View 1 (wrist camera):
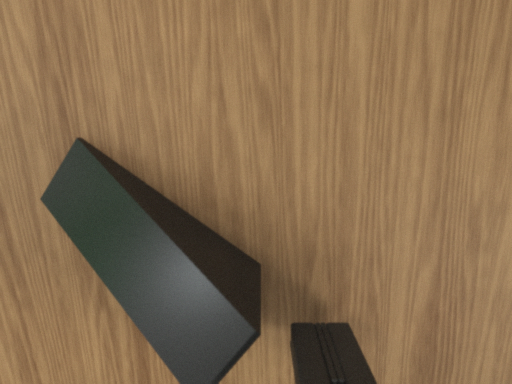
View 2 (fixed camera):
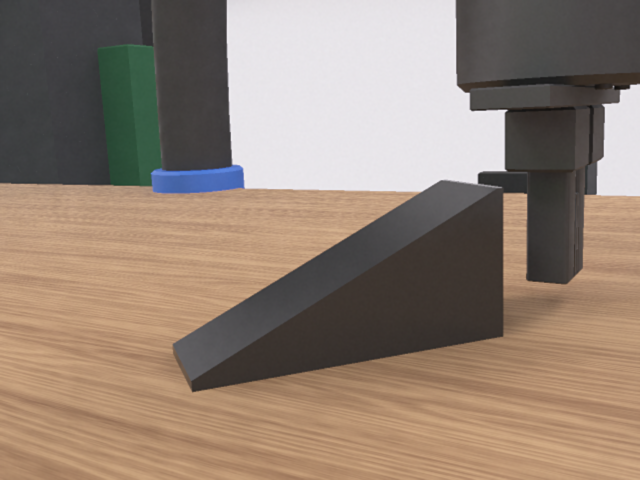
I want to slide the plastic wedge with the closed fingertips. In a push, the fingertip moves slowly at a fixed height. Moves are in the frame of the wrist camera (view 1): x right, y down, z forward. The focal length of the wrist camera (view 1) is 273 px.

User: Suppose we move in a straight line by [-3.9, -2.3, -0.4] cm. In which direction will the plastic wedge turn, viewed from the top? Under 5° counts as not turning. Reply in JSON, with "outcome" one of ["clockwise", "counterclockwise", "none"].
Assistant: {"outcome": "none"}
